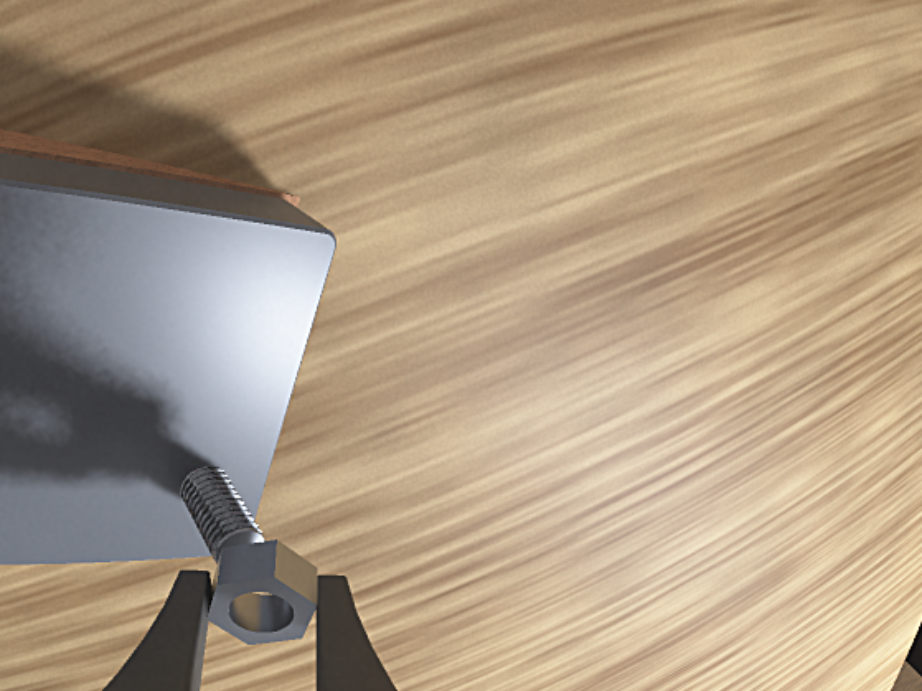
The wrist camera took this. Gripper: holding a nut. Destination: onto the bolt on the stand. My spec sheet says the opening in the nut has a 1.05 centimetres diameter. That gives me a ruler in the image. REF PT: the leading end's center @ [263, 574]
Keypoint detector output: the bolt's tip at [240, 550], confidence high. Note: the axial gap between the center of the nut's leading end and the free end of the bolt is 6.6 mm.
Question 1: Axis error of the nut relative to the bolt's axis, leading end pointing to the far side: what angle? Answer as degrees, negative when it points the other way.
8
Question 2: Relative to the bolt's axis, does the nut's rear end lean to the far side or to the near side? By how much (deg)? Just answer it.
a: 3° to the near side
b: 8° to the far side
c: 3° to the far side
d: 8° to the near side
d
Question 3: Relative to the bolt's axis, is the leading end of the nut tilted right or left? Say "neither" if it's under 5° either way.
Right
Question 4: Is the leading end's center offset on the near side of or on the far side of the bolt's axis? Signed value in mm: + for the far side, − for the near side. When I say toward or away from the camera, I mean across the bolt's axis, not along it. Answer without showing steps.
0.8
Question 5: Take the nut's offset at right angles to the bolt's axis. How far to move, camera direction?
0.8 mm toward the camera.
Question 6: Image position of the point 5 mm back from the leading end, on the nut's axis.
[262, 596]
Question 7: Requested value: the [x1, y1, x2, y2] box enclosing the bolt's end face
[214, 529, 265, 570]
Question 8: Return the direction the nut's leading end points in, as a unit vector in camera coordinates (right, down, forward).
[-0.04, -0.44, 0.90]
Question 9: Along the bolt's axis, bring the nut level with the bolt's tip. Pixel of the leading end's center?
[248, 549]
